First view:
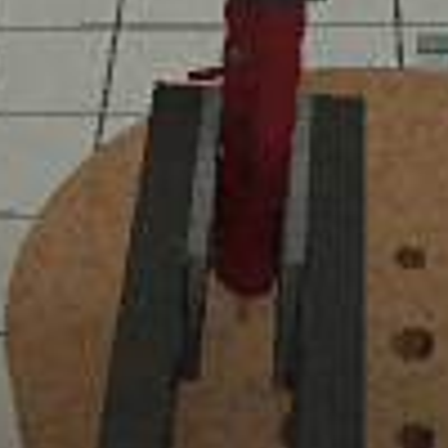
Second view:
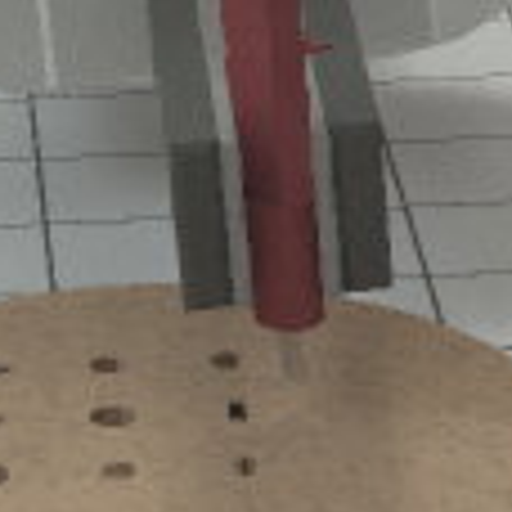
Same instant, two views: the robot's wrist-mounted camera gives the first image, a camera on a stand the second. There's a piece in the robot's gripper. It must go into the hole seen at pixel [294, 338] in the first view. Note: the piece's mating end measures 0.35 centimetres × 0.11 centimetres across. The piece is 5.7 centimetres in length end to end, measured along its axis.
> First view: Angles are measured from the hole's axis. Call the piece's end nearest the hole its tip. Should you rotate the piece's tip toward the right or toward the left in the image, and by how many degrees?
Toward the right, 5°
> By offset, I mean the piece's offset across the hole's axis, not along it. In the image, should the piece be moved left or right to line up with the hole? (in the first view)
Right
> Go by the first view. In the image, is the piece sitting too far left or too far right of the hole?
Left
